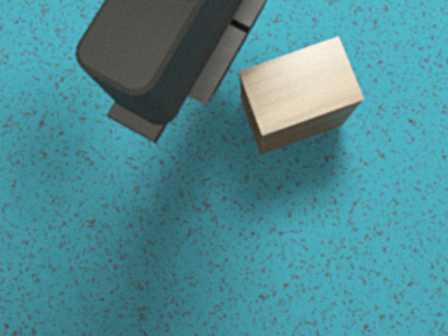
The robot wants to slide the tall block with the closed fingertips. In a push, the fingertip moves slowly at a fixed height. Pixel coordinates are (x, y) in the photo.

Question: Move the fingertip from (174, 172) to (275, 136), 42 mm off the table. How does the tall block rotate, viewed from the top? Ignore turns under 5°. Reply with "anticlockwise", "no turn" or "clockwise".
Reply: anticlockwise
